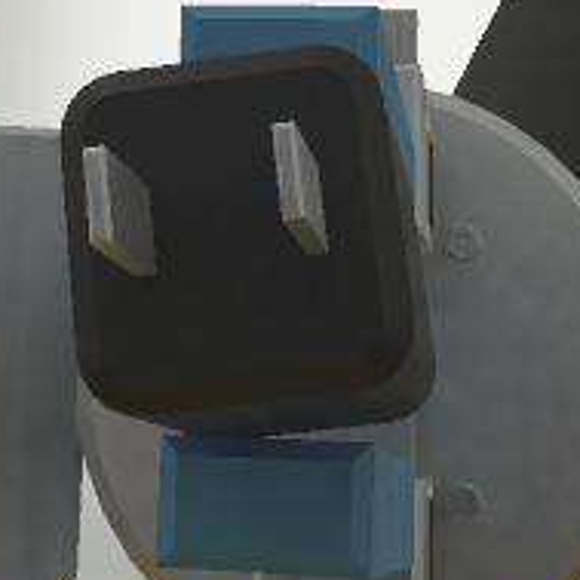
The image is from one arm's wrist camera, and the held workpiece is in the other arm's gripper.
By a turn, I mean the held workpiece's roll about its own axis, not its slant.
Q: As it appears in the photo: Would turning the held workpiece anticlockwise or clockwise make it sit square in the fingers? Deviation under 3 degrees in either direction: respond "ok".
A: Clockwise
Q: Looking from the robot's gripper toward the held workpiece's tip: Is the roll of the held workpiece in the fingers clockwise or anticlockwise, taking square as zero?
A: Clockwise
